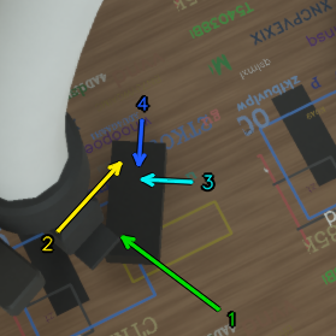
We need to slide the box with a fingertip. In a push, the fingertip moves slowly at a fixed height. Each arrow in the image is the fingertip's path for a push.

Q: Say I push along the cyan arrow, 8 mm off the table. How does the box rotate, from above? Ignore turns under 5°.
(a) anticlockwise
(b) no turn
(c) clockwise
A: a
